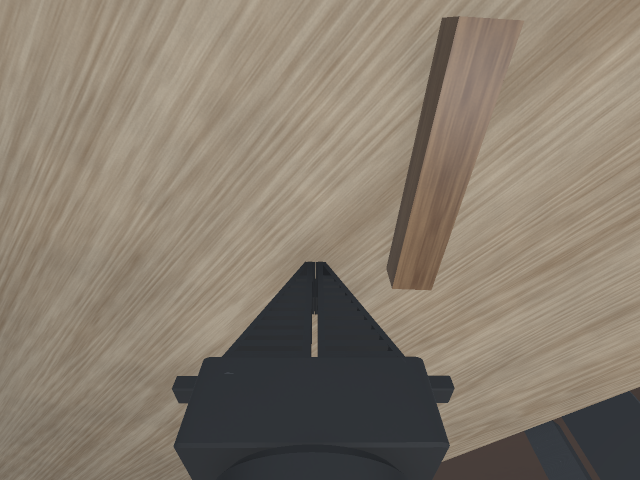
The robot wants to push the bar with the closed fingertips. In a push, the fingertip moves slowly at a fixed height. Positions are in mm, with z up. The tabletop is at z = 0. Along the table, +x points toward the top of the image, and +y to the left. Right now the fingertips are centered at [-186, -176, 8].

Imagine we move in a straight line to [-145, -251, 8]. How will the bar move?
It slides, and turns counterclockwise by about 35° (seen from above).

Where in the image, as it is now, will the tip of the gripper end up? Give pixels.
[462, 206]

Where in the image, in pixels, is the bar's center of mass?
[435, 179]

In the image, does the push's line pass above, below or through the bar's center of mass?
Below it

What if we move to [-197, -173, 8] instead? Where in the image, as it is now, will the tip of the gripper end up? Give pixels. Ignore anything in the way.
[310, 284]
